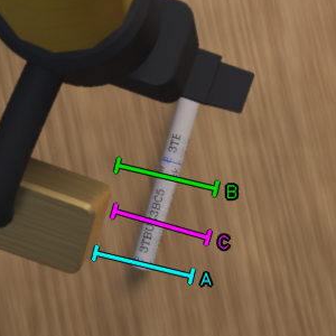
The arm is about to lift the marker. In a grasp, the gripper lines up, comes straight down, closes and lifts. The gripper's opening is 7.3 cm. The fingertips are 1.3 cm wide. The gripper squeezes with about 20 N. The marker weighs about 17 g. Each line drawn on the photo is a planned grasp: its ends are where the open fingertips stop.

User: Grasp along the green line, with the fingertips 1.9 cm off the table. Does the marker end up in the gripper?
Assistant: No.
